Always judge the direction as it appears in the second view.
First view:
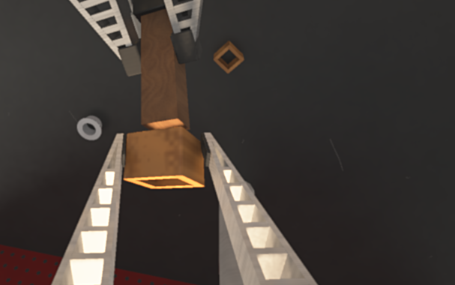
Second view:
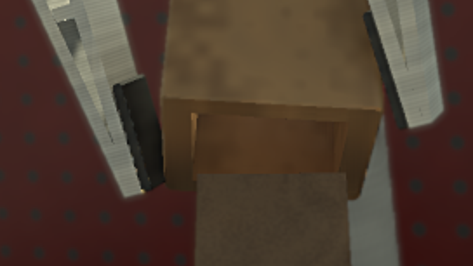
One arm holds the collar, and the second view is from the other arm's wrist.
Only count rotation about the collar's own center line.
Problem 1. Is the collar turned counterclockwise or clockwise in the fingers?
clockwise
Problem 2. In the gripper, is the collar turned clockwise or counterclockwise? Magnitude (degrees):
clockwise, 29.1°
